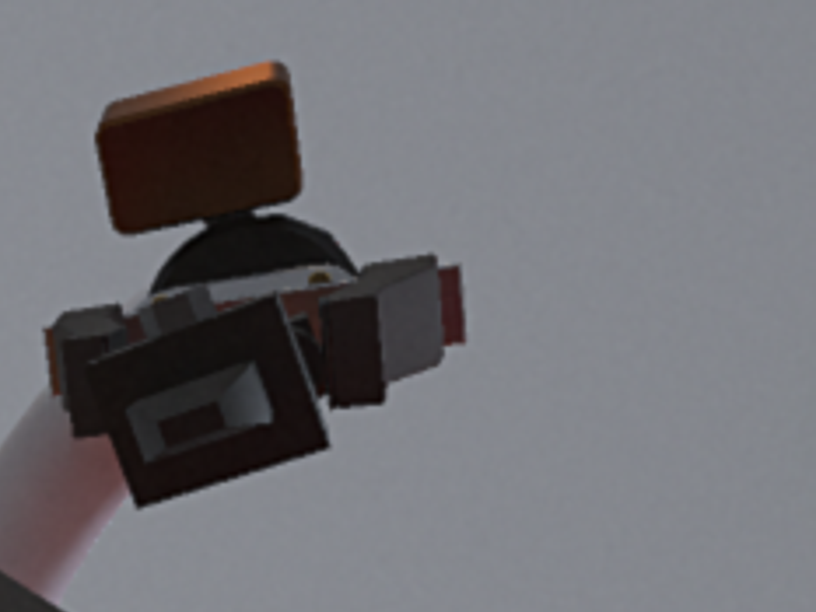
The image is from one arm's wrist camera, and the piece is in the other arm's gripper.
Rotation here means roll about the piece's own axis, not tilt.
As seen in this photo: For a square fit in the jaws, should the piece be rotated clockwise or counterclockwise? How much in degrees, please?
clockwise, 13°
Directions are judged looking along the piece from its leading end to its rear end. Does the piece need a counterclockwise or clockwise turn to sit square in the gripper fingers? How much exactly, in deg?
clockwise, 13°
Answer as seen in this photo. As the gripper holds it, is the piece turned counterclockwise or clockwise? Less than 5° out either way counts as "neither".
counterclockwise
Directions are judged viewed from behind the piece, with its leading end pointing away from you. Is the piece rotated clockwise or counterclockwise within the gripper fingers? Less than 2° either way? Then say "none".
clockwise
